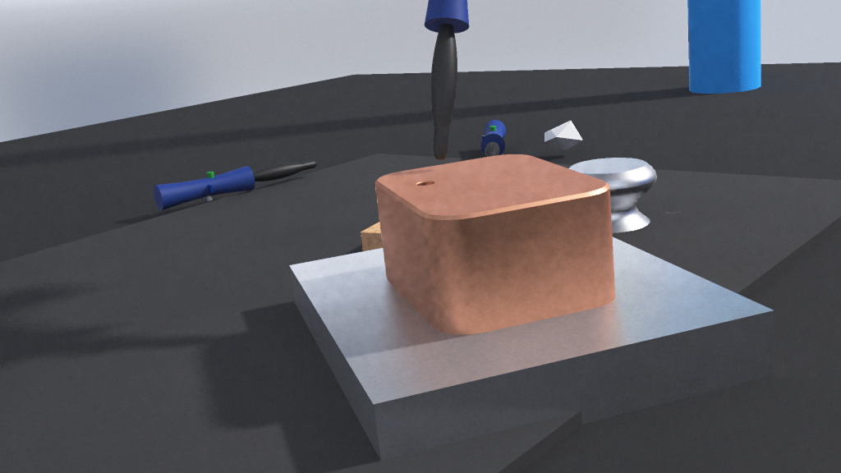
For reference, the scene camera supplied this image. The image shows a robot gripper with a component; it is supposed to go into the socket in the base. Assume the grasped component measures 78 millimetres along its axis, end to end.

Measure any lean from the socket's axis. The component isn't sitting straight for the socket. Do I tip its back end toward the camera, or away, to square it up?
Toward

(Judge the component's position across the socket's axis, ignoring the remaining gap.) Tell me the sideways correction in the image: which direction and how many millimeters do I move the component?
Left, 4 mm

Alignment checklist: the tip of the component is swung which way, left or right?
left

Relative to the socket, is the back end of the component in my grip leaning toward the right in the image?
Yes

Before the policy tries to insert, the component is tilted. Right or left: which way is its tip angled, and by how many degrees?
Left, 9 degrees

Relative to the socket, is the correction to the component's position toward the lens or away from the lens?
Toward the lens
